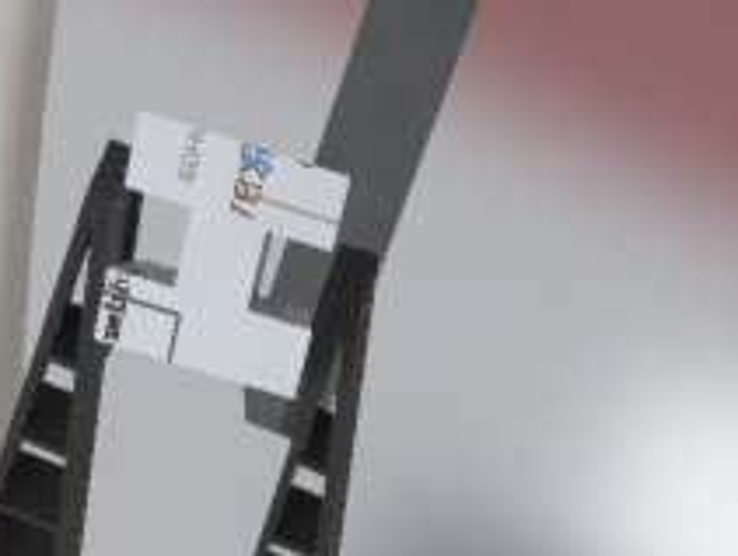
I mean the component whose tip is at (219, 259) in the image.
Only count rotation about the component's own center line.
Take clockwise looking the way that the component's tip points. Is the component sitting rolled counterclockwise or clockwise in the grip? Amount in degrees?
6° clockwise
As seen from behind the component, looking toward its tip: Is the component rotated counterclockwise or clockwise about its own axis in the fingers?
Clockwise
